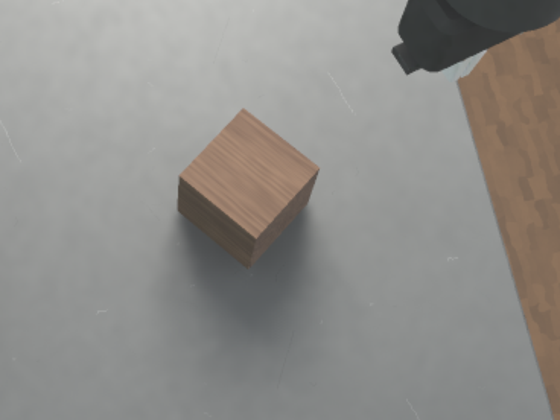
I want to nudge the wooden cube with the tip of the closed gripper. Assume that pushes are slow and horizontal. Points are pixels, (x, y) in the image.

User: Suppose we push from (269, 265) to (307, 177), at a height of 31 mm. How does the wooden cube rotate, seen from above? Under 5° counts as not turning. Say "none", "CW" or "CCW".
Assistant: CCW
